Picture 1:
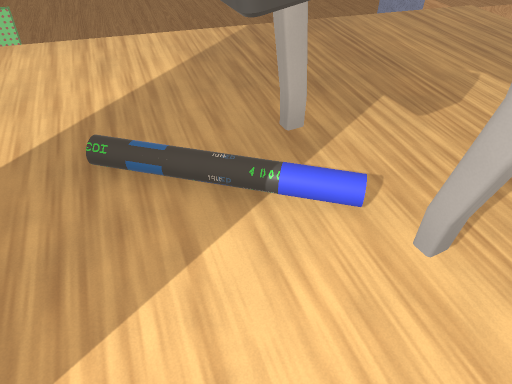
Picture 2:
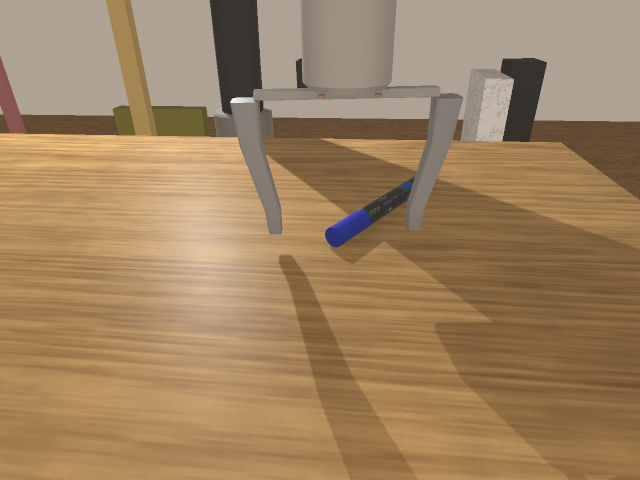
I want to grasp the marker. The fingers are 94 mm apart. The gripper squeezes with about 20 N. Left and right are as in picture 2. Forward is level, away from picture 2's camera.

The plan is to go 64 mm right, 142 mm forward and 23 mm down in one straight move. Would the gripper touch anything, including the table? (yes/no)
yes
